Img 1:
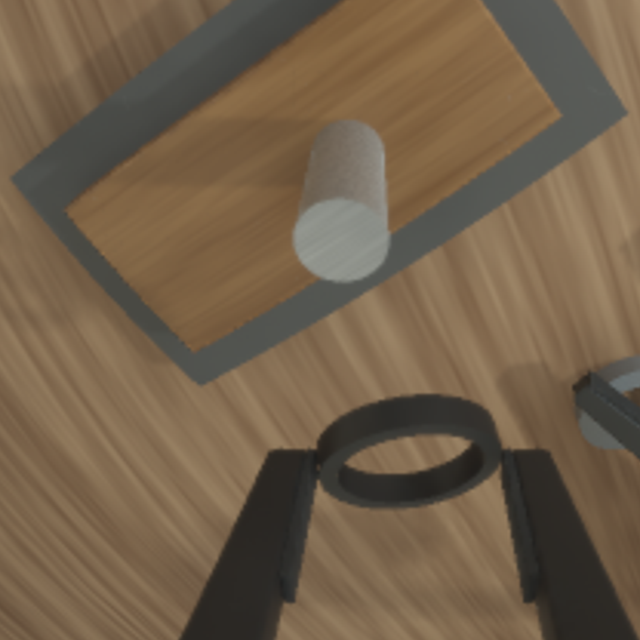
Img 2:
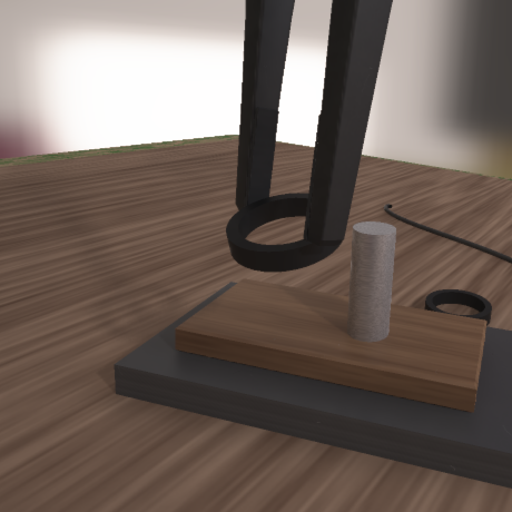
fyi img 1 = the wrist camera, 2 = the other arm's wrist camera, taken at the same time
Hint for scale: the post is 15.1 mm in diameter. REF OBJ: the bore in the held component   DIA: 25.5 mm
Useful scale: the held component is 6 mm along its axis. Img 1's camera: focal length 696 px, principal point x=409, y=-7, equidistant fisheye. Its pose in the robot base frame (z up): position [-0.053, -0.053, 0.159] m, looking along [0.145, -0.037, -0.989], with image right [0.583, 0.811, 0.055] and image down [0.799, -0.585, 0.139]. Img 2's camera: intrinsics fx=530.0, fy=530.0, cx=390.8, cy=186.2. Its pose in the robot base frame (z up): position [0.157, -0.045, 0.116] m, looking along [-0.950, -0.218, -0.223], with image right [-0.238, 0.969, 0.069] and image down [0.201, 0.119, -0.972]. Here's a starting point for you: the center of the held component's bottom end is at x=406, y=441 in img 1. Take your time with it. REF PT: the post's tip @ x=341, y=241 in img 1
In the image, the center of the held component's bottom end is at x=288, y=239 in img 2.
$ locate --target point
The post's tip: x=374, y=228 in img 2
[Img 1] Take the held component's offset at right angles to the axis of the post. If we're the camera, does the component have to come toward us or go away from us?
toward us
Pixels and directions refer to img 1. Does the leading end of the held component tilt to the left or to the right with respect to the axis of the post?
Left
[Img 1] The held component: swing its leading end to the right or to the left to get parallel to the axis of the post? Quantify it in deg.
6 degrees right
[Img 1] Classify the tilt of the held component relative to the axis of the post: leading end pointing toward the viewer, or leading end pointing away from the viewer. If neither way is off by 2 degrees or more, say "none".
Toward
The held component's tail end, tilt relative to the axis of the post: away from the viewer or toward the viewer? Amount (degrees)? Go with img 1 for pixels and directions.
15 degrees away
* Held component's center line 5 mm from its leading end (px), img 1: x=410, y=464
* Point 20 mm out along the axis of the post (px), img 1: x=336, y=311
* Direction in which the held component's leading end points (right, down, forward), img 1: [-0.15, -0.38, 0.91]
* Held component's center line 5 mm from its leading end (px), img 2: x=285, y=224
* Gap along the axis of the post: 5.5 mm
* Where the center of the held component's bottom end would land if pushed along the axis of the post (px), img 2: x=287, y=257
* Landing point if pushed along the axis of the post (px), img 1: x=404, y=422
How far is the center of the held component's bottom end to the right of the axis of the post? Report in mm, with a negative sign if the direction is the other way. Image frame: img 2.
-26.5
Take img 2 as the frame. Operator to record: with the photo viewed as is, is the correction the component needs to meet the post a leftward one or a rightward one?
Rightward
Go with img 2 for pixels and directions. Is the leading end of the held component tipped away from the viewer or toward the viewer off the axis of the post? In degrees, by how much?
13 degrees away
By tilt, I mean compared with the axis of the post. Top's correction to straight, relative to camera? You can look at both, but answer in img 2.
13° away from the camera.
